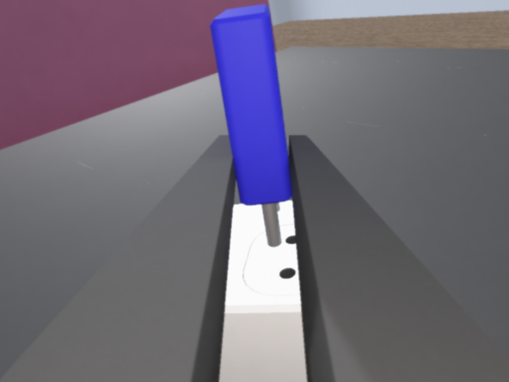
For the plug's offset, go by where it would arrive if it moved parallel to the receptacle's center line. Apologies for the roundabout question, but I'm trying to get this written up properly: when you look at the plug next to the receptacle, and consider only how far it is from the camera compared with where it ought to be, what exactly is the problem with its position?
It's too close to the camera
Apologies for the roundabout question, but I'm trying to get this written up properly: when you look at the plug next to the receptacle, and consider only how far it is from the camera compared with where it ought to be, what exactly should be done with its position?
Move it farther from the camera
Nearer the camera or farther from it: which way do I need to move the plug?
Farther from it.
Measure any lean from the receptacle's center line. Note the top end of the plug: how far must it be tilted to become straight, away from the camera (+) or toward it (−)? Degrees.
-2°
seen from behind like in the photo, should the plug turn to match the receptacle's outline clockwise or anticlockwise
clockwise
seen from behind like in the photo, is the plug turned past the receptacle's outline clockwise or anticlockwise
anticlockwise
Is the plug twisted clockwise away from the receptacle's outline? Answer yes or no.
No
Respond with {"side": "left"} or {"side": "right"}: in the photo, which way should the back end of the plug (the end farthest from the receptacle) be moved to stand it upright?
{"side": "left"}
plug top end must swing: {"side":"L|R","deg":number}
{"side":"L","deg":2}
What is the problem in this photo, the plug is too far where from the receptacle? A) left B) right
A
